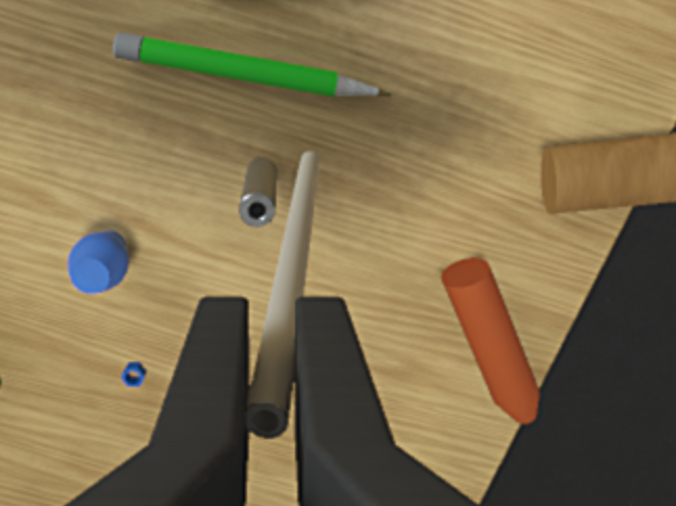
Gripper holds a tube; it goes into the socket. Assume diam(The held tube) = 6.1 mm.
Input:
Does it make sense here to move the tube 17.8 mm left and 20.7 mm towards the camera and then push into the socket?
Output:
Not yet. That move goes the wrong way. Tilt the tube's tail end 5 degrees right, pivoting on its tip. Move the tube 17.8 mm left and 20.7 mm away from the camera. Then slide it straight in.
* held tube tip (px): [310, 160]
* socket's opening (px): [257, 210]
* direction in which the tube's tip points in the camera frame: [0.12, -0.26, 0.96]
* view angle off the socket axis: 23 degrees
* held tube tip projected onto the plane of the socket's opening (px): [309, 154]
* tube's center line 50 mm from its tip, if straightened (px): [319, 223]
